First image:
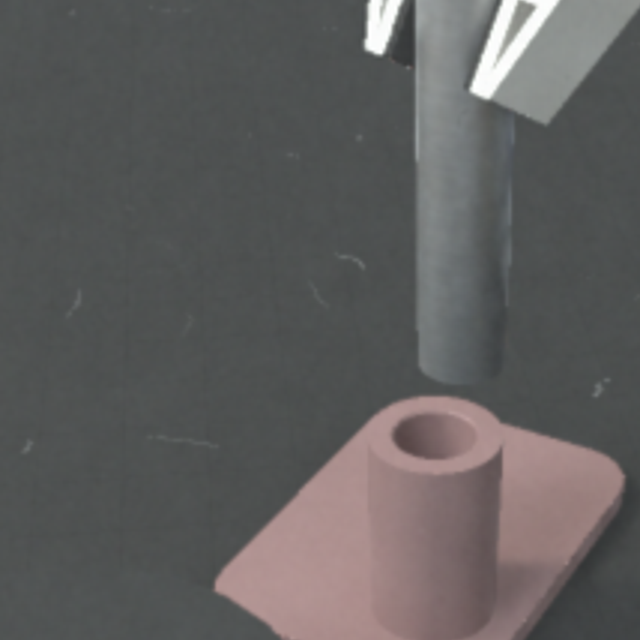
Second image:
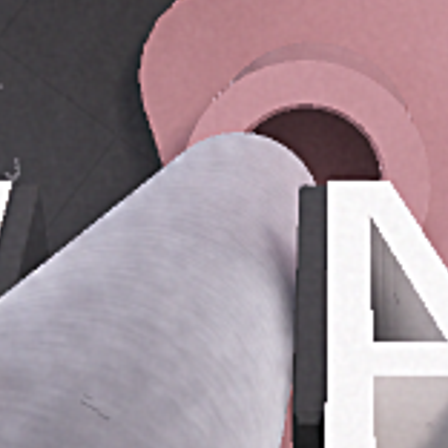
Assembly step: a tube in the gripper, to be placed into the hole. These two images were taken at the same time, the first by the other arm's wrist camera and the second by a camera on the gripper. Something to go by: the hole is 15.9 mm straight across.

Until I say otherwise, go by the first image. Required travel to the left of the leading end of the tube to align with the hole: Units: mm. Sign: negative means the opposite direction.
5

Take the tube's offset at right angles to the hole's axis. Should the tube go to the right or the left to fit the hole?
It should go to the left.

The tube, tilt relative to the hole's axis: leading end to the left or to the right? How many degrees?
1° right

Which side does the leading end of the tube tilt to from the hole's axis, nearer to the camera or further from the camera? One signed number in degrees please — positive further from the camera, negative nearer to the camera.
2

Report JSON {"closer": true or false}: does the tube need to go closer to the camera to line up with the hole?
{"closer": false}
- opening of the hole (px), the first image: (435, 434)
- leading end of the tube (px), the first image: (461, 359)
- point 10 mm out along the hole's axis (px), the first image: (435, 388)
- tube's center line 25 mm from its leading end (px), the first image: (463, 232)
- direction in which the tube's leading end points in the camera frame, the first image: [0.02, 0.71, 0.71]
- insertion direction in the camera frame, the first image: [0.01, 0.73, 0.69]
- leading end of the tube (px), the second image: (237, 216)
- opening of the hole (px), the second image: (305, 184)
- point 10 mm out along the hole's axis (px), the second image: (303, 198)
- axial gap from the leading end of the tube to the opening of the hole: 18 mm
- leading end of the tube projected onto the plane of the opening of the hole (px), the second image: (248, 190)
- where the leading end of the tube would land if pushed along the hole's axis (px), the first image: (459, 445)

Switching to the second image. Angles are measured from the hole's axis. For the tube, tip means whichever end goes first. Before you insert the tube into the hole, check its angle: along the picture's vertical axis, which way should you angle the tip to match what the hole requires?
Up
